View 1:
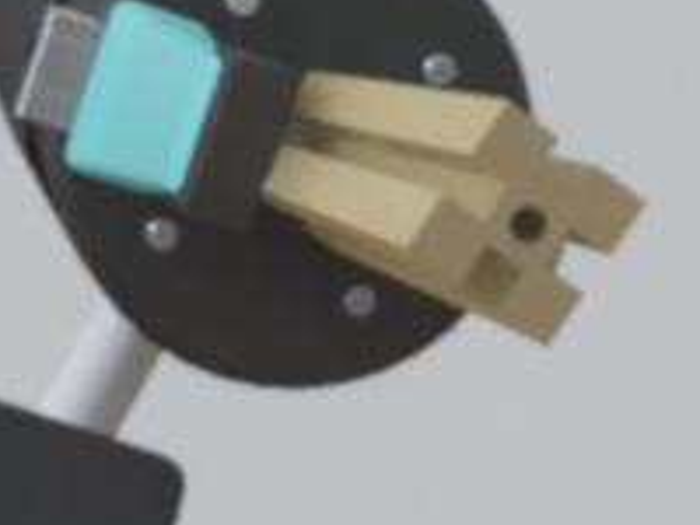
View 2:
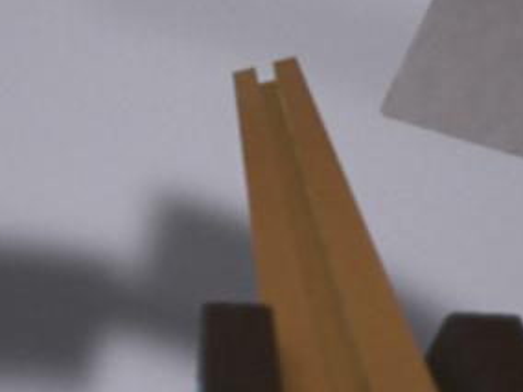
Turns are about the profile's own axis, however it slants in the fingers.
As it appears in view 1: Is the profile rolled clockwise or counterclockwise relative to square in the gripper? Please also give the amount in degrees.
Clockwise, 16°
